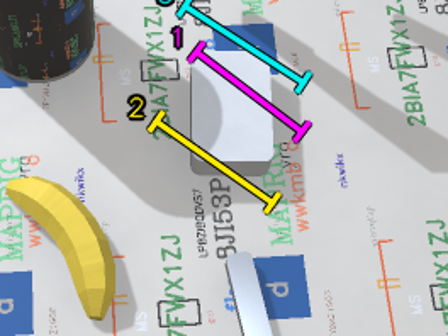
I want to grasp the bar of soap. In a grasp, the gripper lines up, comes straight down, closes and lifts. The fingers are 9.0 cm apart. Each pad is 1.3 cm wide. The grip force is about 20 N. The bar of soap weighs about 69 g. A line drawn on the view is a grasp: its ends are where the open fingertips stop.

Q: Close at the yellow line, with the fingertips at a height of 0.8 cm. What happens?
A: It slips out as the fingers close.
